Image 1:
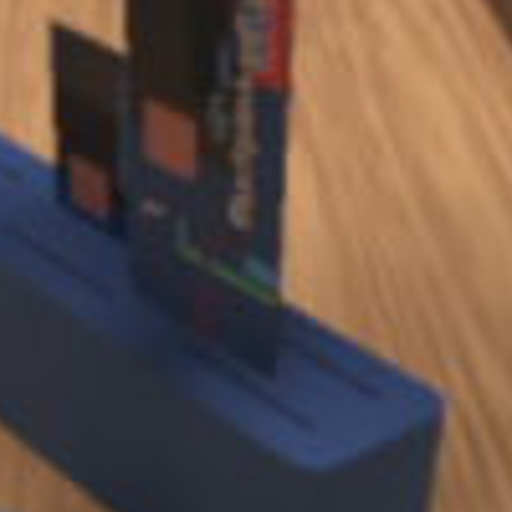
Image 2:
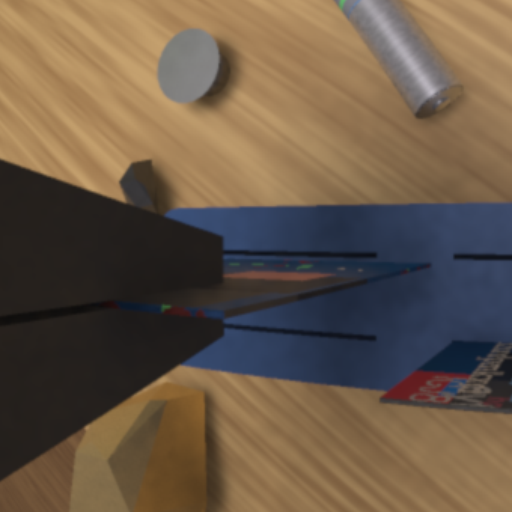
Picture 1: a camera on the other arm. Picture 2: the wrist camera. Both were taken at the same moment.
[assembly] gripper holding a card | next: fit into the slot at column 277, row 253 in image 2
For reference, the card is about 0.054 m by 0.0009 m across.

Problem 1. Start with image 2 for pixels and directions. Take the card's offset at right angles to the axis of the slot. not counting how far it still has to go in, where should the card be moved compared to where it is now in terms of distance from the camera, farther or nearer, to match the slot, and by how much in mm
farther, 14.6 mm
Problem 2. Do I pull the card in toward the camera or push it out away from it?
Push it out away from the camera, 14.6 mm.
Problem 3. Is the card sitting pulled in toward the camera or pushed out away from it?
Pulled in toward the camera, 14.6 mm.
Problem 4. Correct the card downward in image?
No
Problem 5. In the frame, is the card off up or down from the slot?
down
